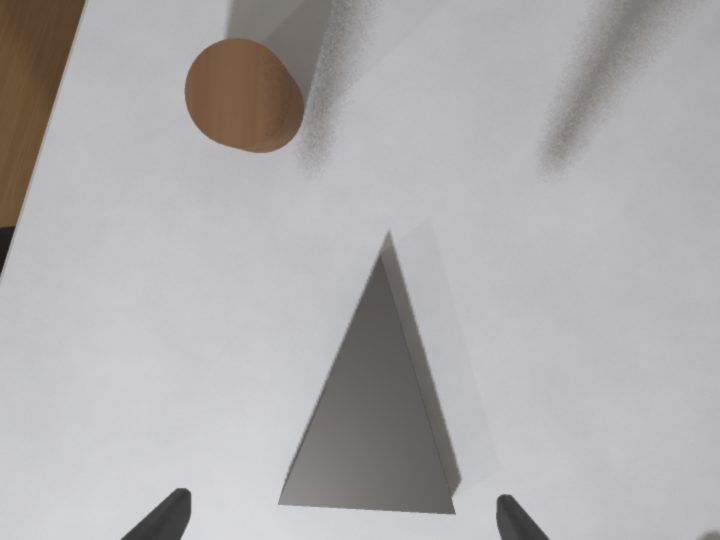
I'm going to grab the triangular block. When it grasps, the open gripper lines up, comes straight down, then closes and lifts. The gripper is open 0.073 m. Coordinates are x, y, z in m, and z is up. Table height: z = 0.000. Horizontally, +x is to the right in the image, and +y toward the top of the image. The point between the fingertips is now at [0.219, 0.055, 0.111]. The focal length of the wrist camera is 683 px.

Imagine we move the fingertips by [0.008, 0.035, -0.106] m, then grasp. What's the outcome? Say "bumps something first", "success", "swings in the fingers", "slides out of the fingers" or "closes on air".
success
